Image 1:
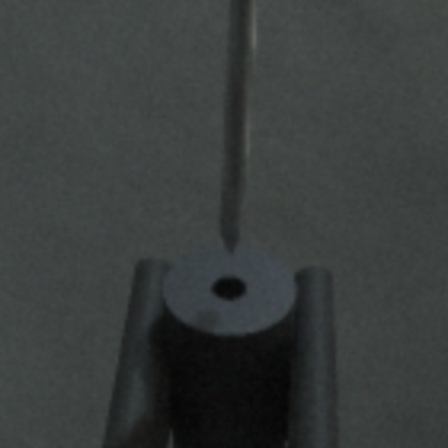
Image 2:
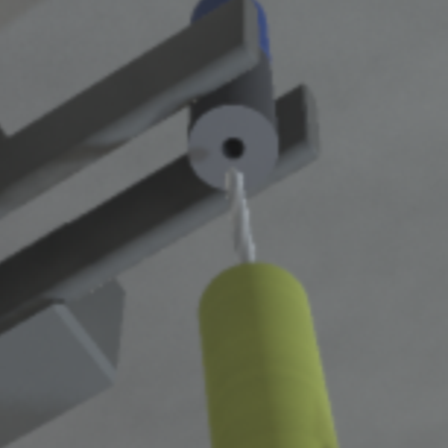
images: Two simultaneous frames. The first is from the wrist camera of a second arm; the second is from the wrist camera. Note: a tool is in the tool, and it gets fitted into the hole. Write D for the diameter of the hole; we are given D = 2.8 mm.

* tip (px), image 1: x=230, y=254
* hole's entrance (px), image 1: x=229, y=288
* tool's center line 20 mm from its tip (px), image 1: x=240, y=57
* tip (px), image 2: x=231, y=167
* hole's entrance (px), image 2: x=233, y=148
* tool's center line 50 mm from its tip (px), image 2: x=264, y=385
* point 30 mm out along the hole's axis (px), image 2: x=237, y=261
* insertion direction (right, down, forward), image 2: [-0.06, -0.55, 0.84]
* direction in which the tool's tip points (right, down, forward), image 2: [-0.10, -0.55, 0.83]
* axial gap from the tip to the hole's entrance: 4.9 mm
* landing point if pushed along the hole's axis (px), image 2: x=230, y=150
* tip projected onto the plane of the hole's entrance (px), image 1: x=230, y=291
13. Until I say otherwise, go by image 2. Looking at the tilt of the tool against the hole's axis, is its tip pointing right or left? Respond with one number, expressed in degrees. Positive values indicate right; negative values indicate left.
-3
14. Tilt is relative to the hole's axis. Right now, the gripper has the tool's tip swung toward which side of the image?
Left
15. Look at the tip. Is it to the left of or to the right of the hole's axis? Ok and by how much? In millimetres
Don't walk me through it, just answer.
left, 0.3 mm
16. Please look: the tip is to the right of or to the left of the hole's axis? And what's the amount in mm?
left, 0.3 mm
